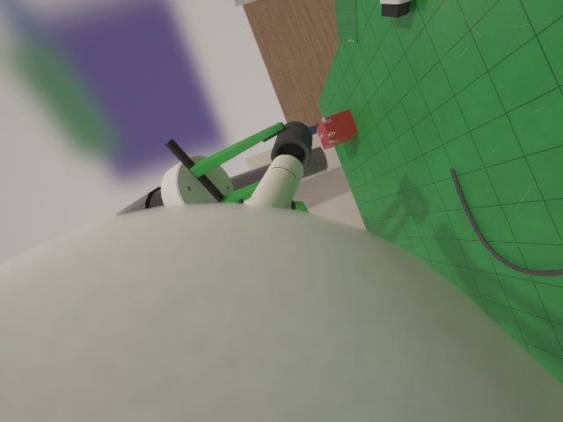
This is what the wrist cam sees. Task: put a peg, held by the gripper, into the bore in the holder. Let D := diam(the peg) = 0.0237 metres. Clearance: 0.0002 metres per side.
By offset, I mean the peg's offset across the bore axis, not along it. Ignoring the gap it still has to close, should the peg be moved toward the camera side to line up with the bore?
No
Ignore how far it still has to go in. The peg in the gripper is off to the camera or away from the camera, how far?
To the camera, 4.6 mm.
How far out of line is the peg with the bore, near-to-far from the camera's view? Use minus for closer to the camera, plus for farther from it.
-4.6 mm
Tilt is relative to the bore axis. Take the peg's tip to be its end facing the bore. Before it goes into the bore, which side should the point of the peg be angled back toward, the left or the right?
It should be angled back toward the left.
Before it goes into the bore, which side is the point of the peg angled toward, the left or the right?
It's angled toward the right.
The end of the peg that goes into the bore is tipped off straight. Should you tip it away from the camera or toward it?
away
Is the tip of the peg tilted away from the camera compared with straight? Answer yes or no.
no
